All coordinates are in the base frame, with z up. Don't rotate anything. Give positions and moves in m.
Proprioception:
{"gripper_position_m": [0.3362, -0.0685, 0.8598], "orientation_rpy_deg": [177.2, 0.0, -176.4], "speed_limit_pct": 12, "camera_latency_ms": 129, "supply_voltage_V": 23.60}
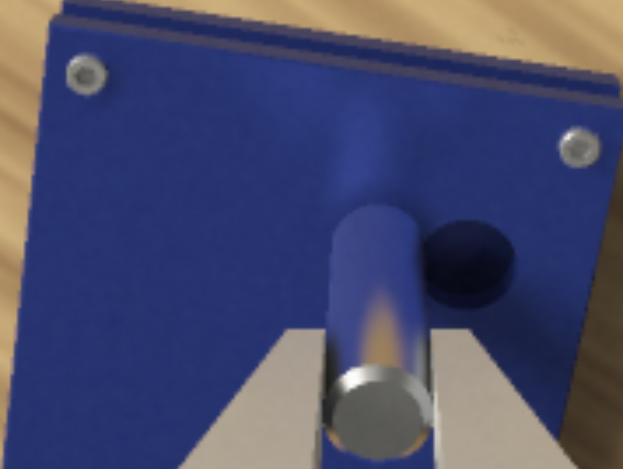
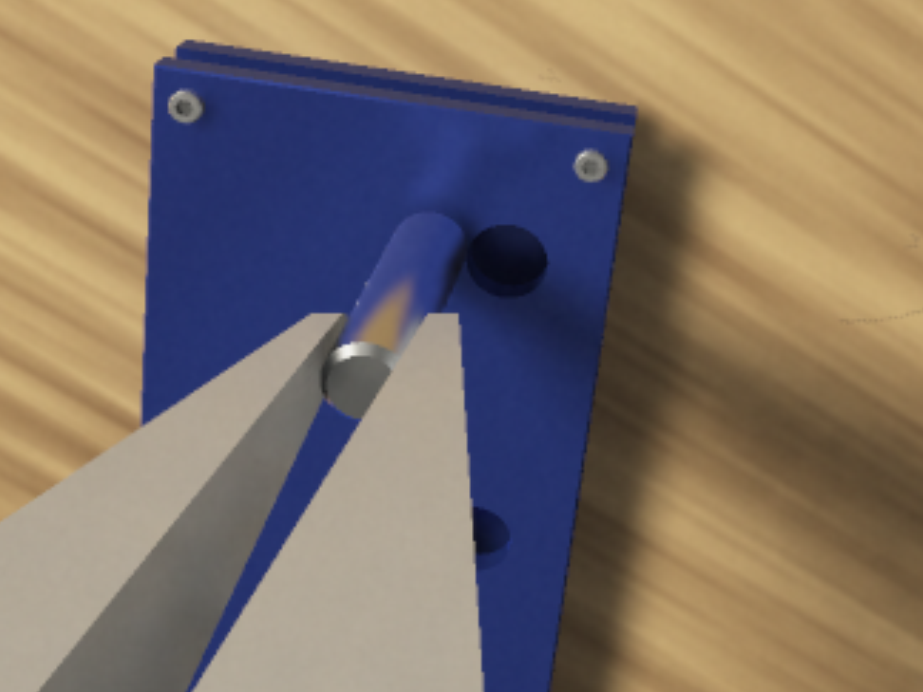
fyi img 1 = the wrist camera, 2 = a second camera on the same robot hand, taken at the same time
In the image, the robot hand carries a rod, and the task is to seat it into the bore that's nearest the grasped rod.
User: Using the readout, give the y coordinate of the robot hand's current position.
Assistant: -0.0685 m
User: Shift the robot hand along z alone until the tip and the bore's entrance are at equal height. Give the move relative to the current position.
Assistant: [0.0000, 0.0000, -0.0012]
